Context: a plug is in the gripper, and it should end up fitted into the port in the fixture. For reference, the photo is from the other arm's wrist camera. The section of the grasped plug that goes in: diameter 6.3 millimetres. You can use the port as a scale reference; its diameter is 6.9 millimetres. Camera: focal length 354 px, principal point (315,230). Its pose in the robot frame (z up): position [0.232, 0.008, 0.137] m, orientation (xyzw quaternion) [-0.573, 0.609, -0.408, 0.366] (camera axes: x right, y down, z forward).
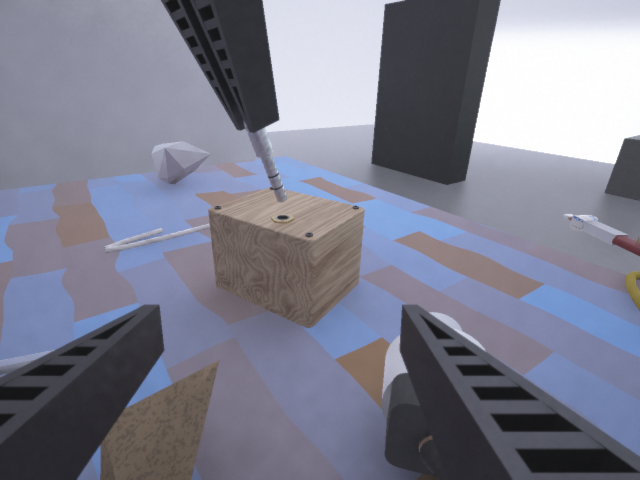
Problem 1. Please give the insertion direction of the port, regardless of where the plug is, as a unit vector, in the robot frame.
[0.00, 0.00, -1.00]
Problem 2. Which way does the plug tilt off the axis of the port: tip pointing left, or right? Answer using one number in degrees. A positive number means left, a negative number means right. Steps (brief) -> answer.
Tip at (282,200)
30 mm back along its center line: (264,153)
If it were straight, that would be at (282,148)
The difference has a component of 17.2 px left
At about 1.85 px/mm, that's 17.2 / 1.85 = 9.3 mm
Its tail end leans asin(9.3 / 30) = 18° that way, so its tip points right
Final answer: -18
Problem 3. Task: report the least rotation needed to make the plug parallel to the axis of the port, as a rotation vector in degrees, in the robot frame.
[18, 8, 0]
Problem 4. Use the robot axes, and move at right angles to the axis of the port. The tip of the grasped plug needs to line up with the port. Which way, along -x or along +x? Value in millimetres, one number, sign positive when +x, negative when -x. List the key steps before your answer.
Move right ≈ -0.3 mm, along [0.01, -1.00, 0.00]
Move to the far side ≈ 2.1 mm, along [1.00, 0.01, 0.00]
x: -0.3 × 0.01 + 2.1 × 1.0 = 2.1 mm
Final answer: 2.1
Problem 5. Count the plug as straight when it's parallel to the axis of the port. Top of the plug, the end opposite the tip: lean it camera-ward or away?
Away
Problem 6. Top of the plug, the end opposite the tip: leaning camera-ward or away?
Camera-ward
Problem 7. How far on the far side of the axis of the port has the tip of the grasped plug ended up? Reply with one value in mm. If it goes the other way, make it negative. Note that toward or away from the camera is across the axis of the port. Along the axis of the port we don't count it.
-2.1
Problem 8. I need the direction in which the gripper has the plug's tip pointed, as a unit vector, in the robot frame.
[0.14, -0.31, -0.94]
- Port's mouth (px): (282,217)
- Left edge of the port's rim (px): (276,217)
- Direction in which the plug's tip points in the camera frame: [0.27, 0.80, 0.53]
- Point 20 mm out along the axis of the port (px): (282,185)
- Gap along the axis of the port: 11.5 mm
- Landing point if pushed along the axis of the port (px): (283,218)
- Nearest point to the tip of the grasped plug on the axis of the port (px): (282,199)
